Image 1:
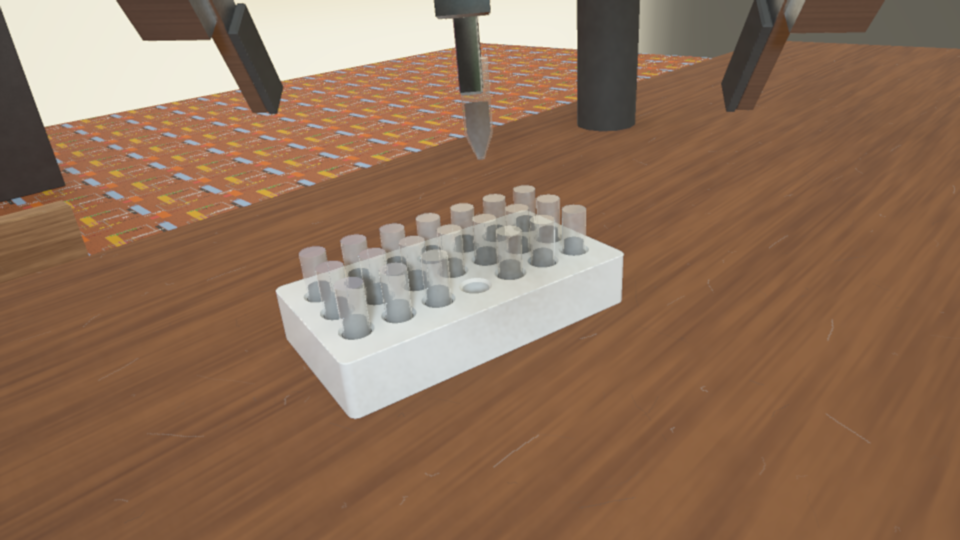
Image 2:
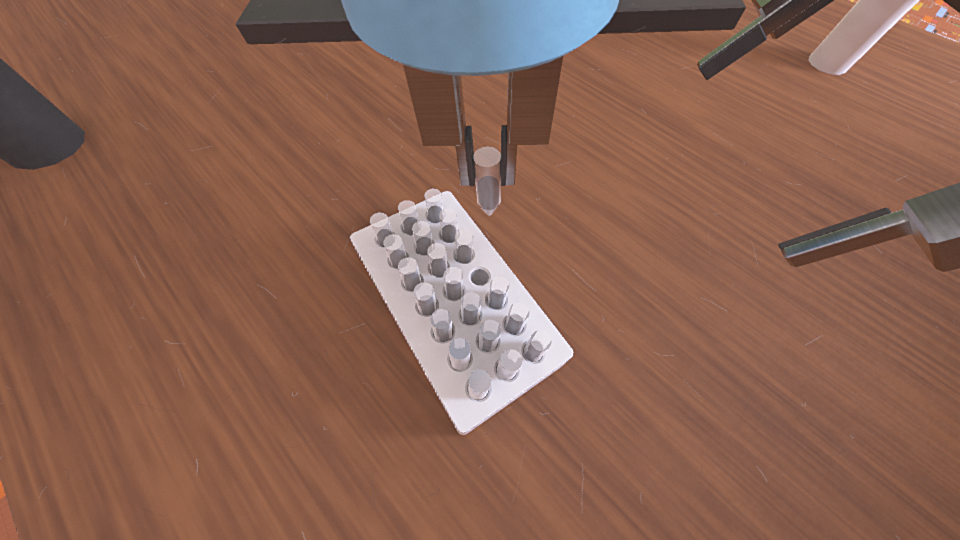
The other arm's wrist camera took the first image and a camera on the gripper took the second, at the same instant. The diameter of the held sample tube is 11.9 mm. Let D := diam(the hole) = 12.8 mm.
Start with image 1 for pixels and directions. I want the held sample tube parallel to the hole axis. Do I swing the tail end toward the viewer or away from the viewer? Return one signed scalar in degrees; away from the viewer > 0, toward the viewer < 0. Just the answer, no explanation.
-5
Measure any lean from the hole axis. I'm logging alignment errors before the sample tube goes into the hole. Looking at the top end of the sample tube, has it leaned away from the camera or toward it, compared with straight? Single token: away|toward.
away
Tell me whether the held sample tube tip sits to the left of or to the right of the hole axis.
right
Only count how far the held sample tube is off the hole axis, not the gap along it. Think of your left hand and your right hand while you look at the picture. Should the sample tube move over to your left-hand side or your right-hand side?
It should move over to the left-hand side.
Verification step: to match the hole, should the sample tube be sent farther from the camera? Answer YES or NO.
YES
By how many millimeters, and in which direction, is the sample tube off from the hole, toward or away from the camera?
2.5 mm toward the camera
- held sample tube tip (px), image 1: (481, 158)
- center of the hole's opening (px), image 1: (475, 285)
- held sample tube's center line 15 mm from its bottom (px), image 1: (477, 122)
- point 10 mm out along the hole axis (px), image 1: (474, 266)
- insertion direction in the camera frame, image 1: [0.06, 0.89, 0.45]
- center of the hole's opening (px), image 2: (479, 276)
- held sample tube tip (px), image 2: (489, 213)
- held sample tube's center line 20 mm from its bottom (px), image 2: (488, 188)
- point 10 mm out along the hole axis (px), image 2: (480, 269)
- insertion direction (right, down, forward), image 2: [-0.04, 0.48, 0.88]
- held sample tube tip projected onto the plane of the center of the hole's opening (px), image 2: (483, 268)
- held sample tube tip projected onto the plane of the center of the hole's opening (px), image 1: (488, 287)
